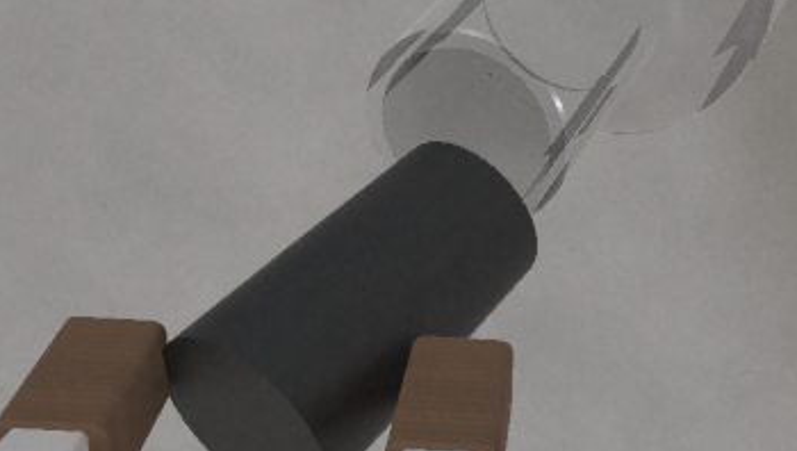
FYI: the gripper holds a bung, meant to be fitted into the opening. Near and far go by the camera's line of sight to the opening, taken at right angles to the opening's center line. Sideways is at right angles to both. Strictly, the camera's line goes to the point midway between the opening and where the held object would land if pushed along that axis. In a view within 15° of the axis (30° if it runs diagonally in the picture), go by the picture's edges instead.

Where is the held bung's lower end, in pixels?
(469, 212)
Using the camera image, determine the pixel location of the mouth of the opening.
(465, 131)
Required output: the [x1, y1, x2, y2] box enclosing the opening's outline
[382, 47, 550, 210]
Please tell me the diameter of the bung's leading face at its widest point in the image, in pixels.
167
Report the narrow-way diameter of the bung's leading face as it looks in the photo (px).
95
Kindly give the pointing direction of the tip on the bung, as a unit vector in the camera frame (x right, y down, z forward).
[0.53, -0.61, 0.59]
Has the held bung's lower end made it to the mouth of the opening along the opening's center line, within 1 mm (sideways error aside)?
No
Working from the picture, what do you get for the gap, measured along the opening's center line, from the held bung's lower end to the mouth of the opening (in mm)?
7
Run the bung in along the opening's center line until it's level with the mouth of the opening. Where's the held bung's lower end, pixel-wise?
(495, 178)
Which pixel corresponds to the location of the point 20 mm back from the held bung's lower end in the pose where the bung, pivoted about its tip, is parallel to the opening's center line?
(390, 316)
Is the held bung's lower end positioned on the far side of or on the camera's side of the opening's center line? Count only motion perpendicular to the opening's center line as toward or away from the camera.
Far side
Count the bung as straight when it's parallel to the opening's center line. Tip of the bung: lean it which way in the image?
Left
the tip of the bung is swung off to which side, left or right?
right
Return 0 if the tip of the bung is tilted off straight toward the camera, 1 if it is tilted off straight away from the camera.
0
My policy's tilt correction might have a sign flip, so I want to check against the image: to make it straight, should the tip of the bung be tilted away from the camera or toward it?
The tip should be tilted away from the camera.
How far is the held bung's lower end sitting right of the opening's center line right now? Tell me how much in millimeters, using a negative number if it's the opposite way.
+5
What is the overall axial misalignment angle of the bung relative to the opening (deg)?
19
